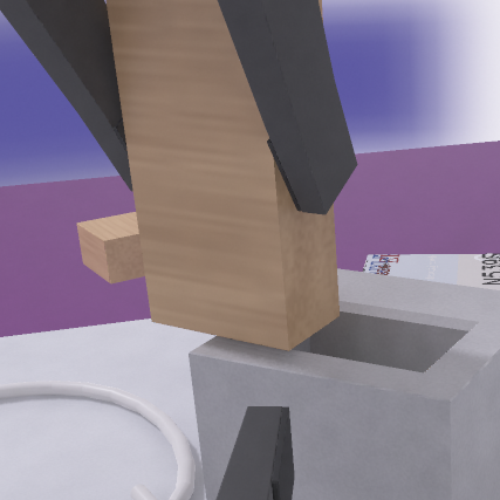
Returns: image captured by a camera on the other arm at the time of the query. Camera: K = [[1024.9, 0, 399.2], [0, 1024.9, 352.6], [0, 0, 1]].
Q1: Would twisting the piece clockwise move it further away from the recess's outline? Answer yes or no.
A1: Yes
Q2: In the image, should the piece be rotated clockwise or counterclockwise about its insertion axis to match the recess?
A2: counterclockwise
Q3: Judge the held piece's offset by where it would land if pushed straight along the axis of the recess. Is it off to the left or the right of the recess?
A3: left
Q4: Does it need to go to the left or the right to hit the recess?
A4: right
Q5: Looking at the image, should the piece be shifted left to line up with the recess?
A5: No
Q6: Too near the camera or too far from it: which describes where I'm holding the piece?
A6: Too far from it.
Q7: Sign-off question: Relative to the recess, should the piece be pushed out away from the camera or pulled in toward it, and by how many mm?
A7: In toward the camera, 5.9 mm
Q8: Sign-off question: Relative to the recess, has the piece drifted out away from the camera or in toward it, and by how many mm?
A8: Out away from the camera, 5.9 mm
